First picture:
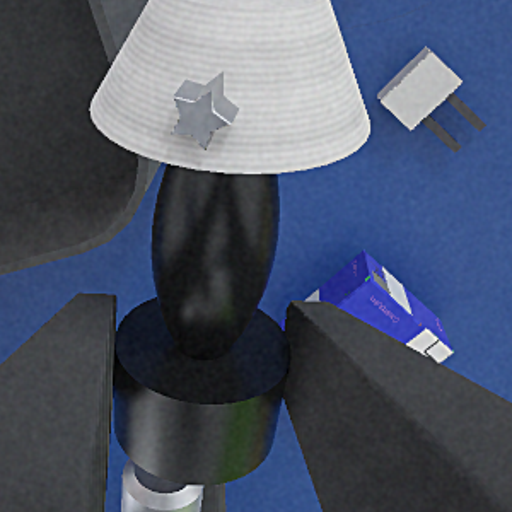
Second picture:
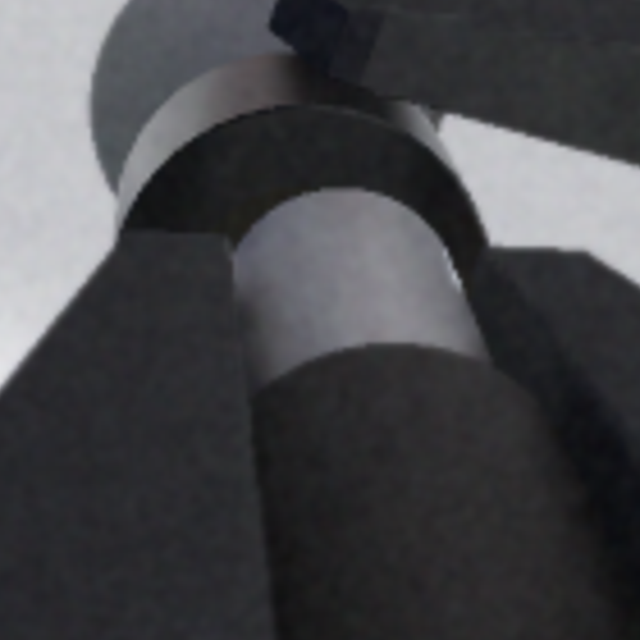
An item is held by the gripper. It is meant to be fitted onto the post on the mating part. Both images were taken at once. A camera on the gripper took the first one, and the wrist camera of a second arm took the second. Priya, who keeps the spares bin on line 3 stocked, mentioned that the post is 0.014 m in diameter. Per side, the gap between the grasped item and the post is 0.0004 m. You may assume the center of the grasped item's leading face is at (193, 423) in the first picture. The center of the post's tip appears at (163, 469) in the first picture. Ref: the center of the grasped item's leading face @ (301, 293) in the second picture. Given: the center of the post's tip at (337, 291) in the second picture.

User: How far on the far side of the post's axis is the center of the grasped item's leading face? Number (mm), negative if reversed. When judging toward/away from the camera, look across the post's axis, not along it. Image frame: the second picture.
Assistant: 3.5
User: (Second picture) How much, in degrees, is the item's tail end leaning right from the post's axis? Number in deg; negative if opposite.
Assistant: -1
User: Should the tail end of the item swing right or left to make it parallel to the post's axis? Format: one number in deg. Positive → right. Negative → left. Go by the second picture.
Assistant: 1
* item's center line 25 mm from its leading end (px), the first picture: (207, 297)
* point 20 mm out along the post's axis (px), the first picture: (170, 382)
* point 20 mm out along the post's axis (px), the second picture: (317, 201)
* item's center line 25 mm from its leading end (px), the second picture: (281, 190)
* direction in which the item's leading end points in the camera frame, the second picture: [-0.01, 0.30, -0.95]
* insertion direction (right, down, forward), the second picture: [-0.02, 0.30, -0.95]
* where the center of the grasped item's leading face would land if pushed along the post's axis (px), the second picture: (311, 351)
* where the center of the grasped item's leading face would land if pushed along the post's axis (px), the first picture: (188, 469)
